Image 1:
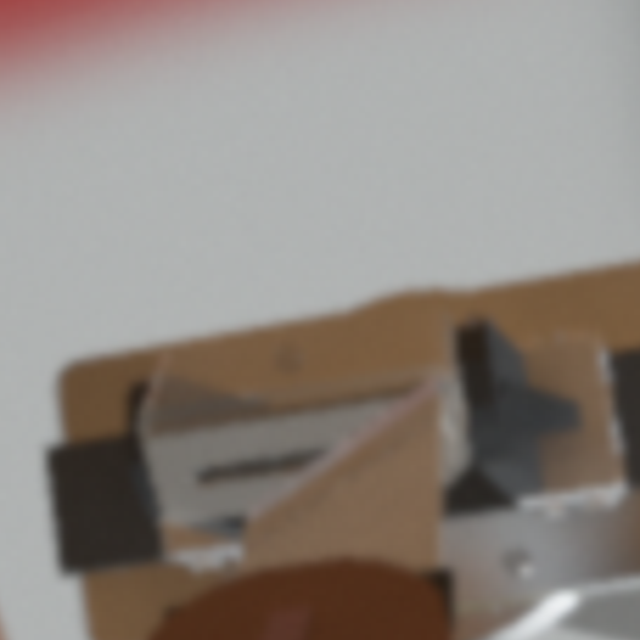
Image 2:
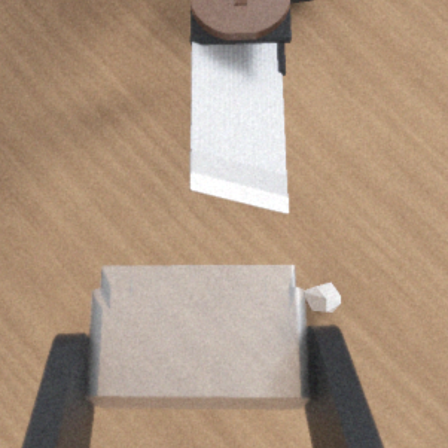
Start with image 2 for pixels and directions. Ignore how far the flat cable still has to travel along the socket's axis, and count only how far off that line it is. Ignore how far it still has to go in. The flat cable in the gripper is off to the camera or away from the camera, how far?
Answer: Away from the camera, 11.8 mm.

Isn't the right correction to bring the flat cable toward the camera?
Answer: Yes

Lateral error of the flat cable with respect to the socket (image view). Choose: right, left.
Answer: Right

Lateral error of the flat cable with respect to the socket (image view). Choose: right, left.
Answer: Right

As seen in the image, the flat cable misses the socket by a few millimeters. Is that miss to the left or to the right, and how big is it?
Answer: To the right, 8.9 mm
